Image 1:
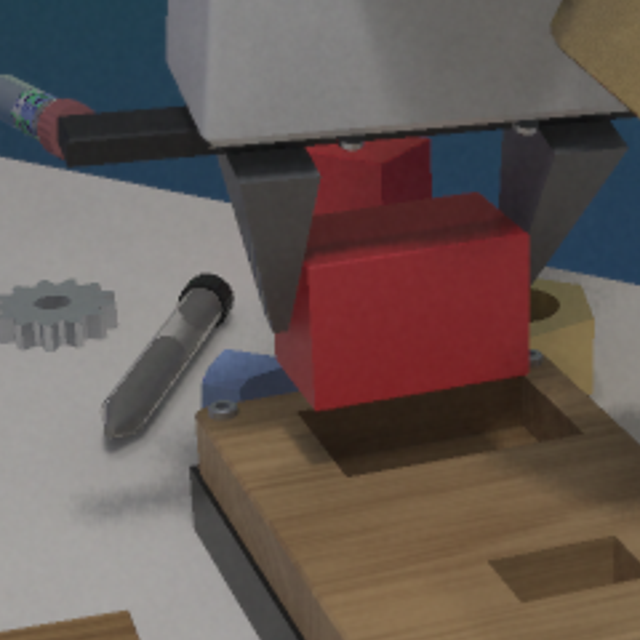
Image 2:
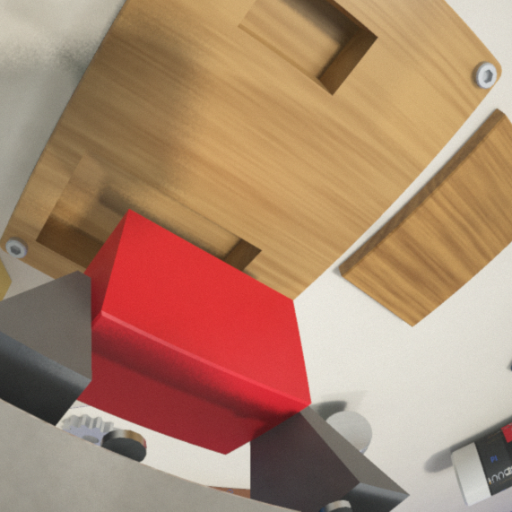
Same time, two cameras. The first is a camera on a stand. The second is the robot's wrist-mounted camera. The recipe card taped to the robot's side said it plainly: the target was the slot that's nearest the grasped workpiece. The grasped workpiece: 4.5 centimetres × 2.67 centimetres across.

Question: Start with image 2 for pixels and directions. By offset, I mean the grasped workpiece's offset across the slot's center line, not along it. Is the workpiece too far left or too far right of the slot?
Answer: right
